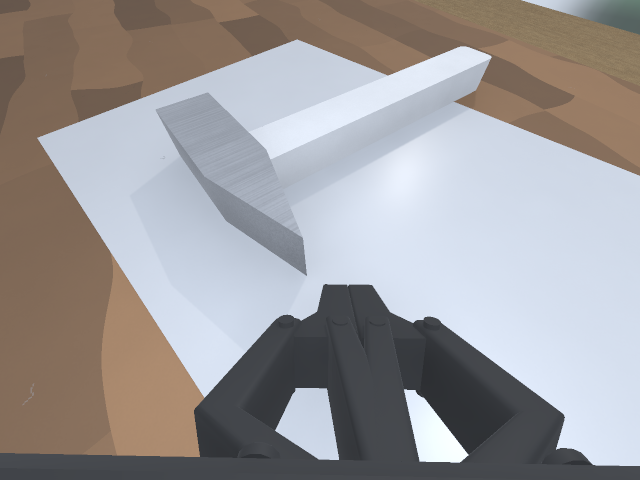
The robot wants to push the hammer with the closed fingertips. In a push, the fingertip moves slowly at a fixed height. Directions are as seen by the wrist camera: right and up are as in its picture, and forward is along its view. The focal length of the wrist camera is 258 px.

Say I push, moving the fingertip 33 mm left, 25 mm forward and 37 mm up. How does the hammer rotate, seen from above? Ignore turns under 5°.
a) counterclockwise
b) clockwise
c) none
b
